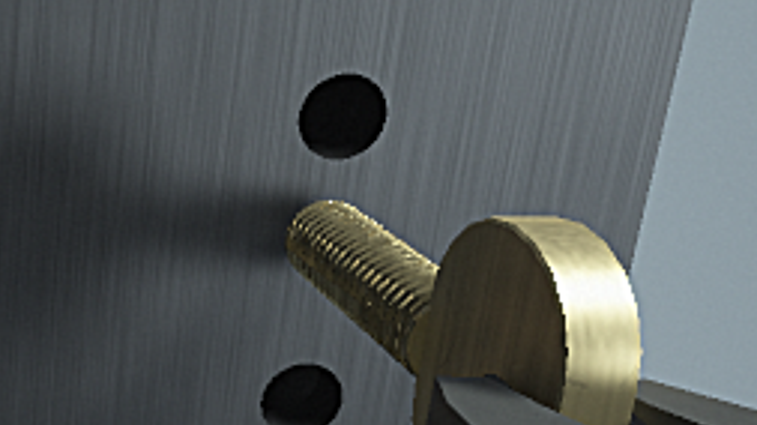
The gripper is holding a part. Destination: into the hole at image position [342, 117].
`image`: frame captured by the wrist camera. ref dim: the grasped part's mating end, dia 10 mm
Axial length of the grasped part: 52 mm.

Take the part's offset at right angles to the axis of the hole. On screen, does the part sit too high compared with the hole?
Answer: No
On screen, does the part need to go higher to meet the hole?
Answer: Yes
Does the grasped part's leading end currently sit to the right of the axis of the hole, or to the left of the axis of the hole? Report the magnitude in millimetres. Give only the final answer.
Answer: 1.4 mm left
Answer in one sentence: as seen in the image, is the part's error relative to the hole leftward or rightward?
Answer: Its error is leftward.
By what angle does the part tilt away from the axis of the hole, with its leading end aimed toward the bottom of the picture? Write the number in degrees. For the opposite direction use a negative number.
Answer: 0
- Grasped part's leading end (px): (323, 238)
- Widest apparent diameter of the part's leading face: 84 px
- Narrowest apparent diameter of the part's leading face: 72 px
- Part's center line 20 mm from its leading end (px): (400, 299)
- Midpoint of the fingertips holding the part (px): (527, 398)
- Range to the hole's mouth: 15.5 cm
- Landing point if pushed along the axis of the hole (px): (315, 231)
